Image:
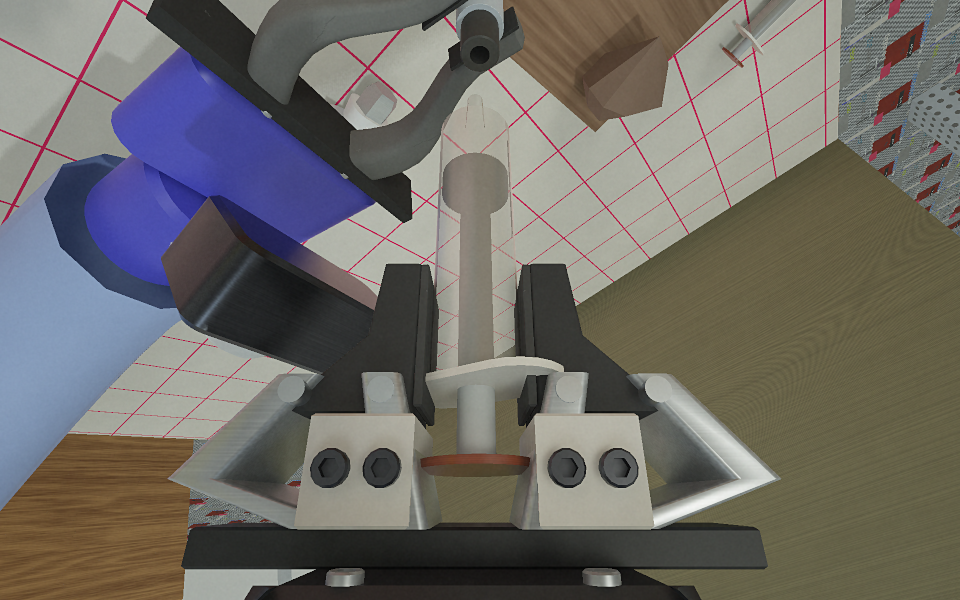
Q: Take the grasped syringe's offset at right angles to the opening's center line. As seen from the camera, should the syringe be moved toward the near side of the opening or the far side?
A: near
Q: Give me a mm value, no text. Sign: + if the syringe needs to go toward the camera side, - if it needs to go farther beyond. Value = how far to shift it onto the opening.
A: 6.0
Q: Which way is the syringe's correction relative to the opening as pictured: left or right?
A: Right
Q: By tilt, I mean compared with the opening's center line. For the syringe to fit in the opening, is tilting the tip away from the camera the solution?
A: No
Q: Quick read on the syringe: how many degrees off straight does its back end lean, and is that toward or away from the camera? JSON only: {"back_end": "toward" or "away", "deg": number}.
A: {"back_end": "toward", "deg": 3}
